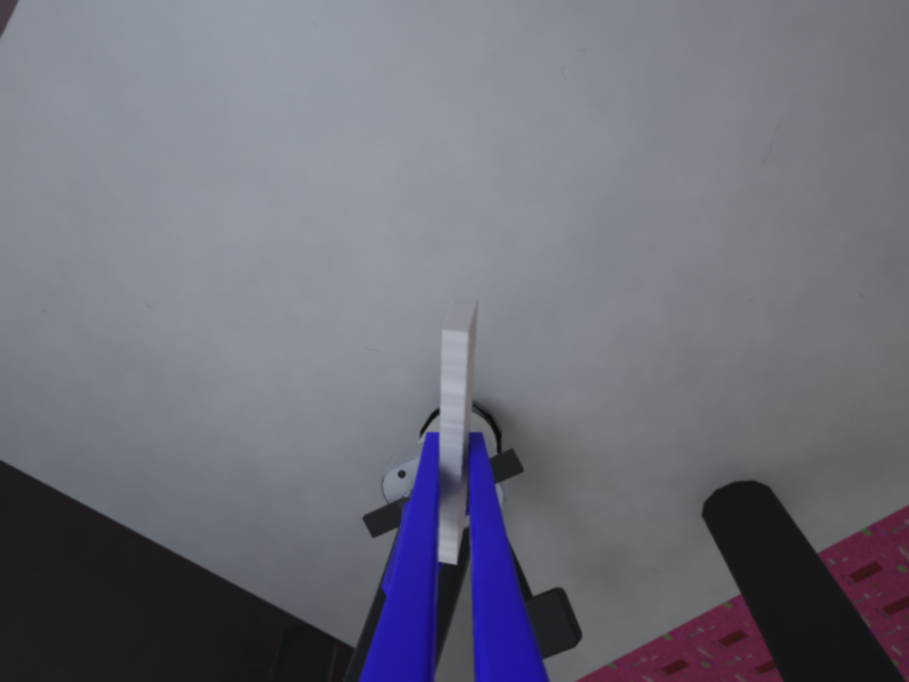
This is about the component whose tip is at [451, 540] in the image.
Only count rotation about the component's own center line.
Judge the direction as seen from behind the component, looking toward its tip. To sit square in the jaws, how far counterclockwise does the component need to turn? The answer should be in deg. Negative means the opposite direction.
10
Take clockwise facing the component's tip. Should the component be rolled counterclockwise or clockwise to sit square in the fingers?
clockwise
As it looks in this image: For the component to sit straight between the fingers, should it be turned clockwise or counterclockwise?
counterclockwise
